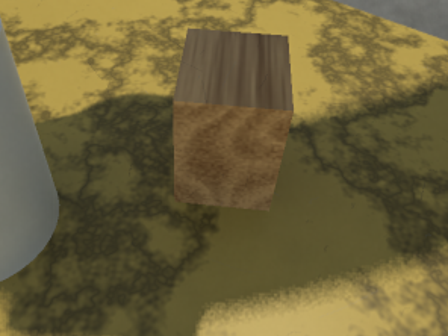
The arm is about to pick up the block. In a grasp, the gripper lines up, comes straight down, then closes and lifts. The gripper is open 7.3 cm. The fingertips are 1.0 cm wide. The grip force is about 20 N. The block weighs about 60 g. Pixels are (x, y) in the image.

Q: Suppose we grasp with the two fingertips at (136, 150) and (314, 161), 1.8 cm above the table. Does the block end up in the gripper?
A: Yes
